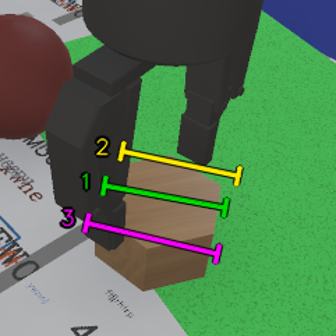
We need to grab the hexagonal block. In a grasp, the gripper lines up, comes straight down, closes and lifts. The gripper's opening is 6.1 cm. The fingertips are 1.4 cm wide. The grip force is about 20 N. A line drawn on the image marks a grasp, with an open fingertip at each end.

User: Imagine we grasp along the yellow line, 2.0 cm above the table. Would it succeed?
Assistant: No.
